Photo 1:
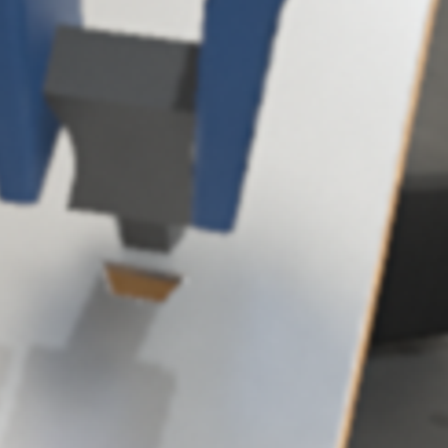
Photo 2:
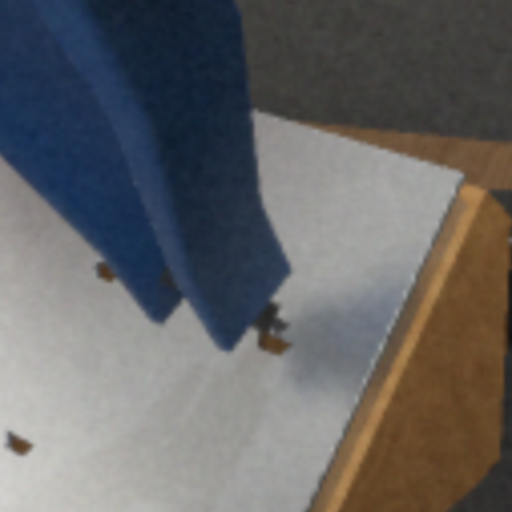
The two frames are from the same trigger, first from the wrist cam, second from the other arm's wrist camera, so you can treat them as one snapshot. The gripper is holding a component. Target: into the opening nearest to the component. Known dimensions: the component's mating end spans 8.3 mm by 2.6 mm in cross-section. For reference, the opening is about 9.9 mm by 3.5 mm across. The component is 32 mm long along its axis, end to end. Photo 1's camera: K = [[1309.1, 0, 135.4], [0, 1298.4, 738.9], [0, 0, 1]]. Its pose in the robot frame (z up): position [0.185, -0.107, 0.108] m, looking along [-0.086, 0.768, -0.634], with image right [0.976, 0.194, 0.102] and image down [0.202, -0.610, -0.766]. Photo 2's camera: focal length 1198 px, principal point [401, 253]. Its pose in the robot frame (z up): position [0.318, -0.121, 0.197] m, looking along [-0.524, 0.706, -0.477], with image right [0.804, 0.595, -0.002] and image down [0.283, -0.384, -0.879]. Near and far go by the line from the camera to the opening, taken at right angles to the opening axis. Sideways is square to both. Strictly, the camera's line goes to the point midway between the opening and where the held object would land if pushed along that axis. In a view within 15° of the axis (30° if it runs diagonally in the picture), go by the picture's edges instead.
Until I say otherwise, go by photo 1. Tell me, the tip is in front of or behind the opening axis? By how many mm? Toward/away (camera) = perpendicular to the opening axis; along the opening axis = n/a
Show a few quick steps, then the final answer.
Photo 1: tip at [148, 241], opening at [140, 283]
Photo 2: tip at [274, 325], opening at [271, 344]
Let g be the gap along the axis, d the offset away from photo 1's camera, and s the offset to the right in photo 1
s ≈ 1.4 mm
In photo 1 it looks 4.3 mm out along the axis: 0.44 g + 0.9 d - 0.01 s = 4.3
In photo 2 it looks -3.9 mm across the axis (down is positive): -0.92 d - 0.4 s = -3.9
Solving: g = 2.4 mm, d = 3.6 mm
Final answer: Behind, 3.6 mm

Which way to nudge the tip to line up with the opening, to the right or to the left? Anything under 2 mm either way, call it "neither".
neither
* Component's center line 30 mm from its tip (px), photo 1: [129, 80]
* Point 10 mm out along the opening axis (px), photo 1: [135, 240]
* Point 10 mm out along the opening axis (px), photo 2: [247, 330]
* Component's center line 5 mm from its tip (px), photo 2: [262, 318]
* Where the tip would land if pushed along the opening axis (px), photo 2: [279, 328]
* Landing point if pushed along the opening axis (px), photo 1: [149, 252]

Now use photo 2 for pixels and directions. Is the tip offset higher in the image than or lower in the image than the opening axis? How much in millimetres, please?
Higher, 3.9 mm

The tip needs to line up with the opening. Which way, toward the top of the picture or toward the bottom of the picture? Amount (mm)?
Down, 3.9 mm
